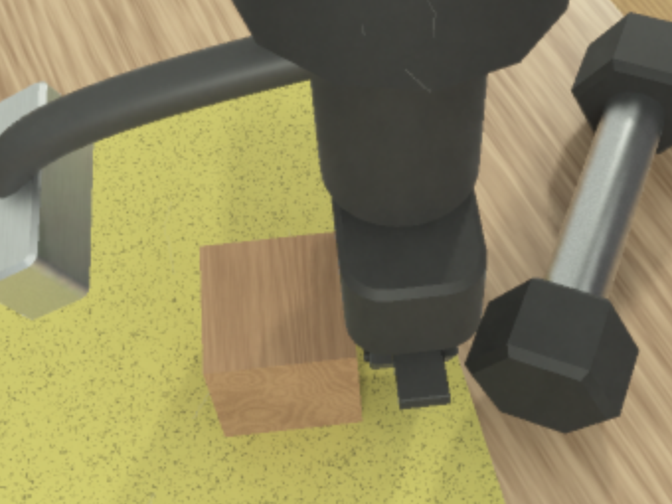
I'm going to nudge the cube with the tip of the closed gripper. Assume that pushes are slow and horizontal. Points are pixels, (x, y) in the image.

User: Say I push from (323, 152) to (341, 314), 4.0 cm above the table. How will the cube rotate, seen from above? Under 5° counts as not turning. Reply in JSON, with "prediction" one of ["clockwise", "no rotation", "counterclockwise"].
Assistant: {"prediction": "clockwise"}
